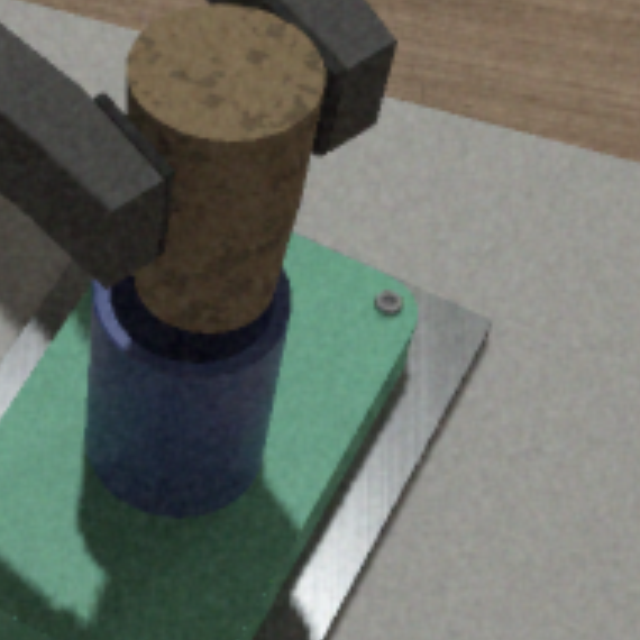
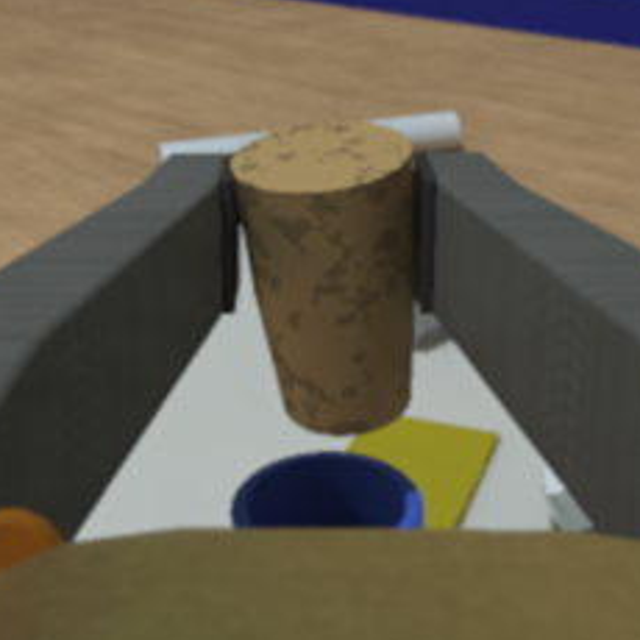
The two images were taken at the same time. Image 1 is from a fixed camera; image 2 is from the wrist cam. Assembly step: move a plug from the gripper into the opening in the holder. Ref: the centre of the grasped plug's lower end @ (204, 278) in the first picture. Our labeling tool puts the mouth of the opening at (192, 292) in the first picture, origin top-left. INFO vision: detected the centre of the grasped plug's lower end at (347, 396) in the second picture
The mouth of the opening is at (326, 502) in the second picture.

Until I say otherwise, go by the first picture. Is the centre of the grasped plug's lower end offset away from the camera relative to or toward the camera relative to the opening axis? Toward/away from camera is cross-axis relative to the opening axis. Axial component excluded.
toward

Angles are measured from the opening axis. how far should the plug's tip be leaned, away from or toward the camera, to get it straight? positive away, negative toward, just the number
+6°

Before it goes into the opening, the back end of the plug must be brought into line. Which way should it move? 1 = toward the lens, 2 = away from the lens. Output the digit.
1

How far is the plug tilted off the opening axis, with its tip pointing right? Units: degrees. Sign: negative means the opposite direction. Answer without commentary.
1
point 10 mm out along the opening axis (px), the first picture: (197, 252)
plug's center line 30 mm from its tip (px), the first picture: (220, 120)
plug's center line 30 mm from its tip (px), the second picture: (326, 212)
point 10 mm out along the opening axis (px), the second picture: (323, 441)
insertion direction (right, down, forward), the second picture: [0.05, 0.94, 0.33]
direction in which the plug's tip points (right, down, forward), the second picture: [0.12, 0.90, 0.41]
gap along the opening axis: 13.7 mm
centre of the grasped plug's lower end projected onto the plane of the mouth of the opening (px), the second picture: (350, 478)
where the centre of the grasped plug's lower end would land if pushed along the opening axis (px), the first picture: (197, 334)

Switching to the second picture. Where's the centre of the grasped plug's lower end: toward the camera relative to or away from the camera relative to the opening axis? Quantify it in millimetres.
away, 6.0 mm

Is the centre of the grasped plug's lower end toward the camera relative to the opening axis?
no
